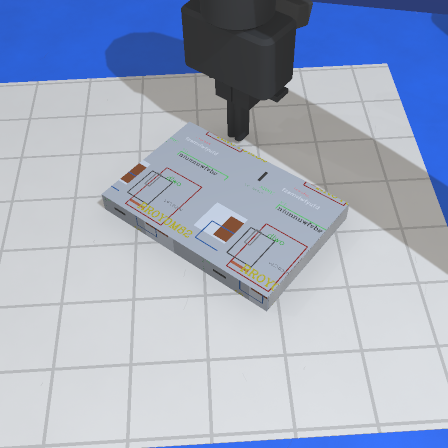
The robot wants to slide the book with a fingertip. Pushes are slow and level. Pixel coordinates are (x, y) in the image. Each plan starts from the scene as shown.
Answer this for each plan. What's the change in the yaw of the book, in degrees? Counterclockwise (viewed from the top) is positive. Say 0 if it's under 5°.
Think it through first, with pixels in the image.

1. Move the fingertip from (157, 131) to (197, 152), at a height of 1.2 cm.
Center of mass: (224, 206)
Looking along the push, its line passes 3.9 cm left of the center of mass.
Pushing on the left turns it clockwise.
Answer: -7

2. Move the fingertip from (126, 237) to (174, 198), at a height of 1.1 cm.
Center of mass: (224, 206)
Looking along the push, its line passes 4.0 cm left of the center of mass.
Pushing on the left turns it clockwise.
Answer: -18

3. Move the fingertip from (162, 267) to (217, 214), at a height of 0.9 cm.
Center of mass: (224, 206)
The line of the push goes through the center of mass.
That leaves almost no lever to turn it.
Answer: 0
